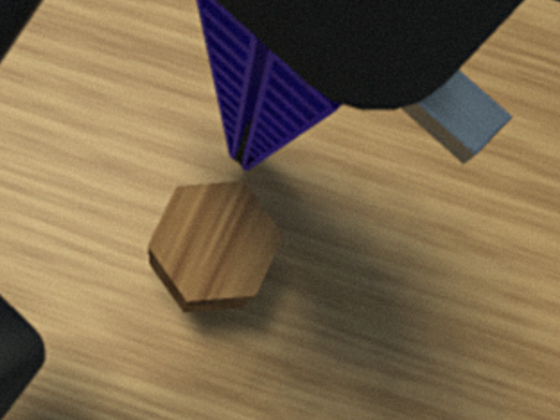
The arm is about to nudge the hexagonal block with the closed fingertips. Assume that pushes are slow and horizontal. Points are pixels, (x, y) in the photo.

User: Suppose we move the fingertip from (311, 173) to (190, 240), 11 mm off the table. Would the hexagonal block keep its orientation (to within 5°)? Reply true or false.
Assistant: false
